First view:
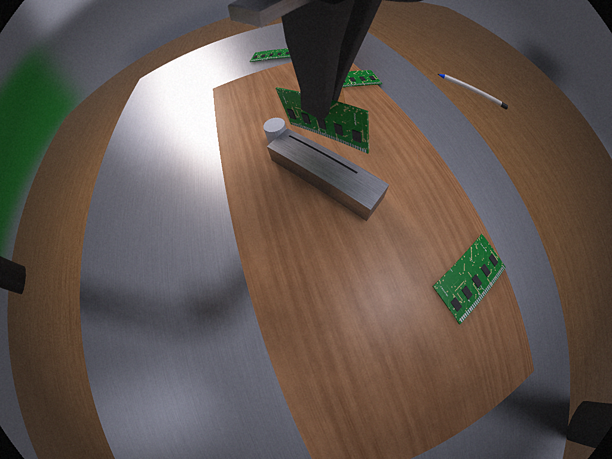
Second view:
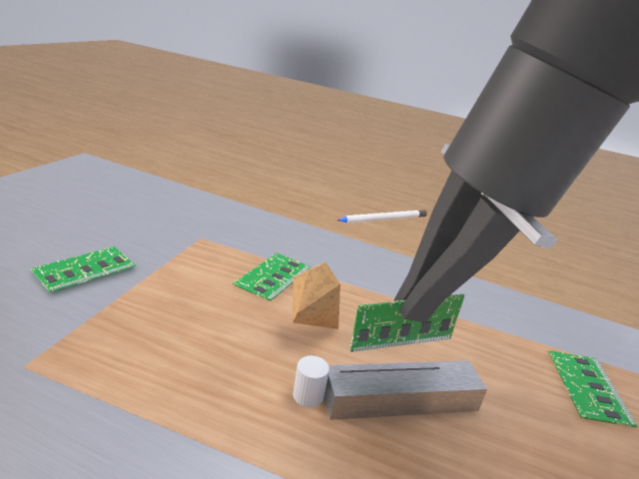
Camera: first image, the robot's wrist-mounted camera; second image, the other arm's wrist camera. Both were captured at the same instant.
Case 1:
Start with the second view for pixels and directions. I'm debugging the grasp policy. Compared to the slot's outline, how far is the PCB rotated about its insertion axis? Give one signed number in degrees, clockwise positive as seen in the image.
-3°
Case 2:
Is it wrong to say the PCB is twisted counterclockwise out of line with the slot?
No
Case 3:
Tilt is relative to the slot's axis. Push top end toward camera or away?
away
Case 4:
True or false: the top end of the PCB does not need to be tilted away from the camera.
False
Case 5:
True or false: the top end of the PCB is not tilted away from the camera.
True
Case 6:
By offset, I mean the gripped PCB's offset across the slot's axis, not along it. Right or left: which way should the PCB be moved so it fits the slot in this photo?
left
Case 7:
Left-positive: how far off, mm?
-2.2 mm
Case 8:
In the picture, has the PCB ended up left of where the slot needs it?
No
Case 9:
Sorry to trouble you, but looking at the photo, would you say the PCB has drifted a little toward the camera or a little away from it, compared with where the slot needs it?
away
